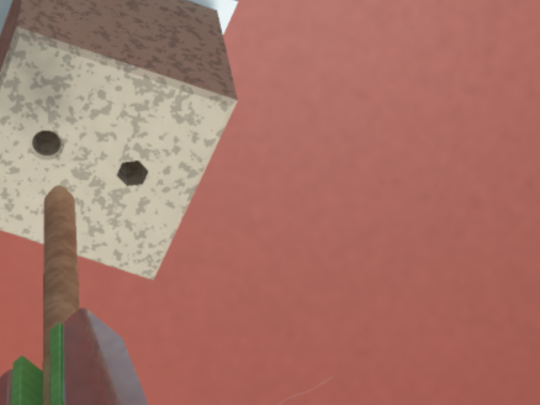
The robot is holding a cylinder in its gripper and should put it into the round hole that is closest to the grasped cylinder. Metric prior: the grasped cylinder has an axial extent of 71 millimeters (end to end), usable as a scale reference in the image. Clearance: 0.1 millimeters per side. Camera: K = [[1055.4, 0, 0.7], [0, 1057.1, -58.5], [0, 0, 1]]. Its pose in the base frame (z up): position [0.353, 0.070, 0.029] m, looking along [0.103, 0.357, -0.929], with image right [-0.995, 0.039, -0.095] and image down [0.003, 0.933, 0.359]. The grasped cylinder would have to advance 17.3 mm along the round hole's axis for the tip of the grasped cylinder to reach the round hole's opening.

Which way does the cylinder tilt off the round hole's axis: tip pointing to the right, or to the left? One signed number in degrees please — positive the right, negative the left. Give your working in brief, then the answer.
Tip at [59, 192]
30 mm back along its center line: [61, 304]
If it were straight, that would be at [50, 313]
The difference has a component of 10.3 px to the right
At about 6.97 px/mm, that's 10.3 / 6.97 = 1.5 mm
Its rear end leans asin(1.5 / 30) = 3° that way, so its tip points to the left
Answer: -3
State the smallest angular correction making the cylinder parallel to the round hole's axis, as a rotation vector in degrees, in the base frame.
[-3, 3, 0]
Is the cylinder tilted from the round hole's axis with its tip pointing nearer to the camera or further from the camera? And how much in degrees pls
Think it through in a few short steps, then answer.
Tip at [59, 192]
30 mm back along its center line: [61, 304]
If it were straight, that would be at [50, 313]
The difference has a component of 9.9 px nearer to the camera
At about 5.61 px/mm, that's 9.9 / 5.61 = 1.8 mm
Its rear end leans asin(1.8 / 30) = 3° that way, so its tip points further from the camera
Answer: Further, 3°
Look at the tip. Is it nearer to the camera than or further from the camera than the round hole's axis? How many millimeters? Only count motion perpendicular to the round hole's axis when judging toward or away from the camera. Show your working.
Tip at [59, 192], round hole at [46, 144]
Gap along the axis ≈ 17.3 mm
Pushed straight in, it lands at [63, 138]
Its miss has a component of 7.9 px nearer to the camera
Scale that way ≈ 4.64 px/mm
Offset = 7.9 / 4.64 = 1.7 mm
Answer: Nearer, 1.7 mm
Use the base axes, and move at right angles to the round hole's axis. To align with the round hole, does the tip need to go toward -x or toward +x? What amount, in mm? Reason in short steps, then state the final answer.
Move to the right ≈ -3.1 mm, along [-1.00, 0.10, 0.00]
Move further from the camera ≈ 1.7 mm, along [0.10, 1.00, 0.00]
x: -3.1 × -1.0 + 1.7 × 0.1 = 3.3 mm
Answer: +x, 3.3 mm
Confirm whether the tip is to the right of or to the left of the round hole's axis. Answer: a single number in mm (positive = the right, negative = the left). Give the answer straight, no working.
3.1
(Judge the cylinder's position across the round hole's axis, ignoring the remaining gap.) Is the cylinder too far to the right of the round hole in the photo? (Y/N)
Y
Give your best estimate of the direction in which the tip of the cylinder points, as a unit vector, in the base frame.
[0.05, 0.05, -1.00]
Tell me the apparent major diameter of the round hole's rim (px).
29 px
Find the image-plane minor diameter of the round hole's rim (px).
25 px
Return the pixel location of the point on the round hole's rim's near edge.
[47, 132]
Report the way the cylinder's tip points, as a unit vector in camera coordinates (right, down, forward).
[0.04, -0.31, 0.95]
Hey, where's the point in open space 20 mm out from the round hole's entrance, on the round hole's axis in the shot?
[39, 208]
